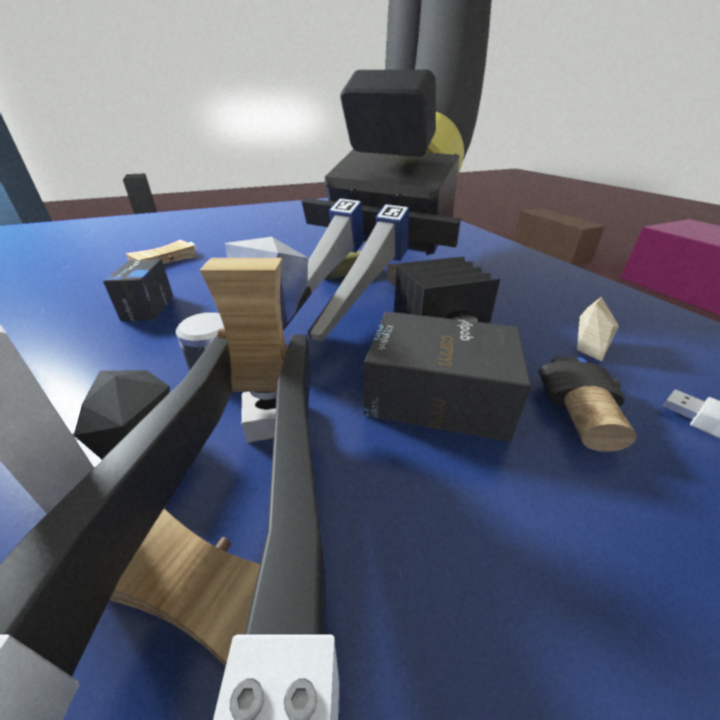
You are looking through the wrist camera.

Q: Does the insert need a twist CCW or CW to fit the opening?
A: It needs a 13.7° twist CCW.

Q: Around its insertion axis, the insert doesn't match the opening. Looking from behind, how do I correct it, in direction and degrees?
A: Counter-clockwise by 13.7°

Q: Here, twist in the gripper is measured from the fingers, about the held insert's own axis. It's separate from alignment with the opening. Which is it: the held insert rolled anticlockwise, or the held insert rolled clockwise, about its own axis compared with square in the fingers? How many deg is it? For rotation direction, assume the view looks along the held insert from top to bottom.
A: 0.0°

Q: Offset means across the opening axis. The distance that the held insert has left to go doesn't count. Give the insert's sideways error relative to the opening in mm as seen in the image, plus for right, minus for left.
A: -1.2 mm

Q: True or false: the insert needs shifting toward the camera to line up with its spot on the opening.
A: False

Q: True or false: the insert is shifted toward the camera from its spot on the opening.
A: True

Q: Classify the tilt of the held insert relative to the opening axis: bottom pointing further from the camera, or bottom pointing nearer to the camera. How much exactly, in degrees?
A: 0.0°

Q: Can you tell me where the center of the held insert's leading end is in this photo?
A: [267, 392]

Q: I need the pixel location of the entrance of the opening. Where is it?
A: [271, 402]

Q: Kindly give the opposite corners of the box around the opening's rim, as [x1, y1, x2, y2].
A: [254, 394, 288, 409]

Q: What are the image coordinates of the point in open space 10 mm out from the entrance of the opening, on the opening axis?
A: [268, 384]

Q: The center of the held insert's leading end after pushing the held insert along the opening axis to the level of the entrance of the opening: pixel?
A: [269, 405]

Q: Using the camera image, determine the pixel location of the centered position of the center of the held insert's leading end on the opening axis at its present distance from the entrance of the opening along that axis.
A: [269, 389]

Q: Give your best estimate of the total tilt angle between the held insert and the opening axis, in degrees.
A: 0.0°
